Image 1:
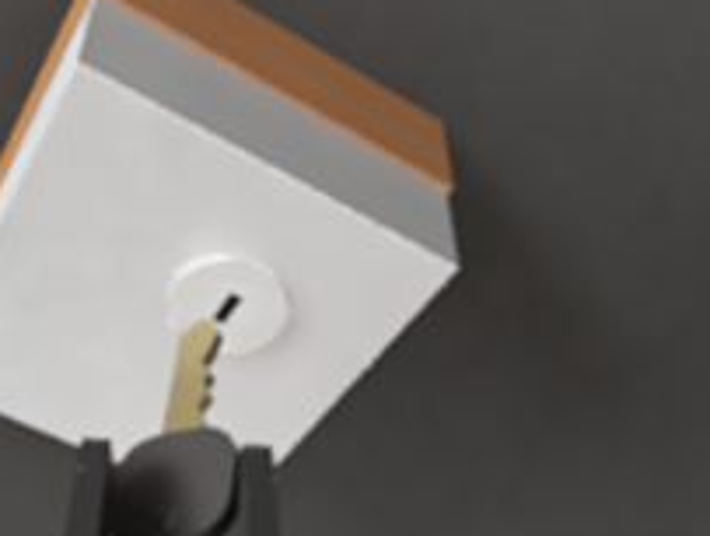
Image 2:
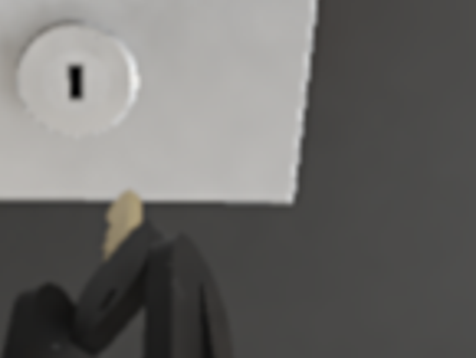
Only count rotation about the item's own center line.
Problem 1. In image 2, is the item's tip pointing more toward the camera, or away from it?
Away
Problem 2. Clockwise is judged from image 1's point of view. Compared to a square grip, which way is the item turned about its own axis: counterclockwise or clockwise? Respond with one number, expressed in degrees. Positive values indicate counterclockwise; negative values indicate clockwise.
27
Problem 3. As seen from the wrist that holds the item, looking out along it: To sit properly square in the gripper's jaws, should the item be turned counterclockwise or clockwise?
Clockwise
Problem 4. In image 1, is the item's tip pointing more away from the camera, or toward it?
Away
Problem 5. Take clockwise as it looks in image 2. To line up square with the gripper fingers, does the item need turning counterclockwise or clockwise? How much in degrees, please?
27° clockwise
